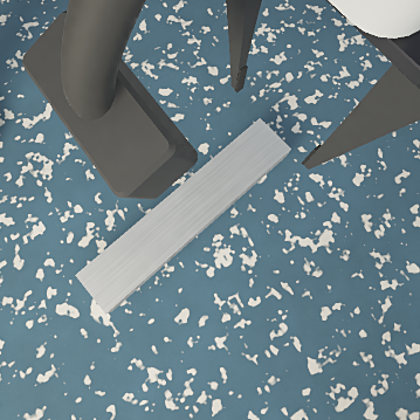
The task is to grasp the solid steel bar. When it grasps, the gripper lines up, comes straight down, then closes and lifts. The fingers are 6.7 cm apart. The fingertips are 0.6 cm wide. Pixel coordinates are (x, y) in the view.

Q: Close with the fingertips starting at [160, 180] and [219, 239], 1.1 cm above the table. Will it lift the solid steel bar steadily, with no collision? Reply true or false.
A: true
